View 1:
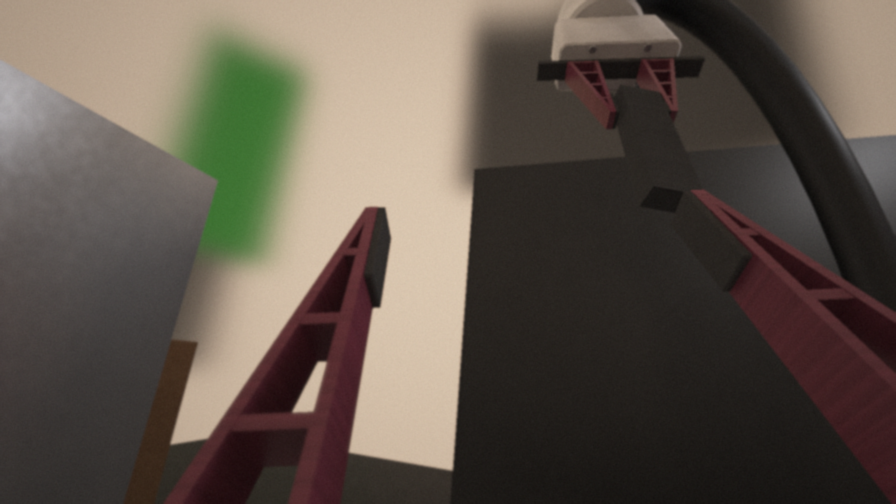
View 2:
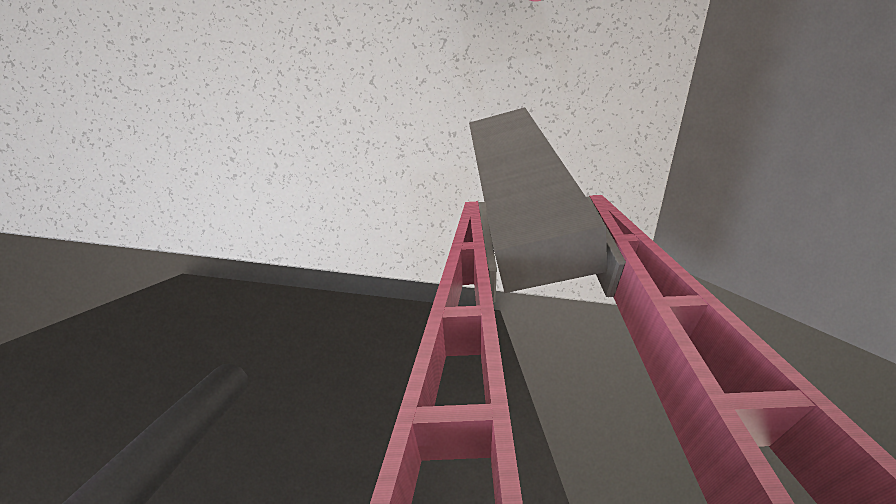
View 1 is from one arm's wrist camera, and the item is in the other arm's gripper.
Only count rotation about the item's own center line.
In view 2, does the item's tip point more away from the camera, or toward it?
away
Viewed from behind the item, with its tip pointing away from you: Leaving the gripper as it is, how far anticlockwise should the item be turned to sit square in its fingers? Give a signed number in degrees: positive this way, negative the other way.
-12
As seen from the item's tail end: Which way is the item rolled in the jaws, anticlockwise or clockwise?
anticlockwise
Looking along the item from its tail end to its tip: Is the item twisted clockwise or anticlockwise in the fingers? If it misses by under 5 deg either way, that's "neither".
anticlockwise
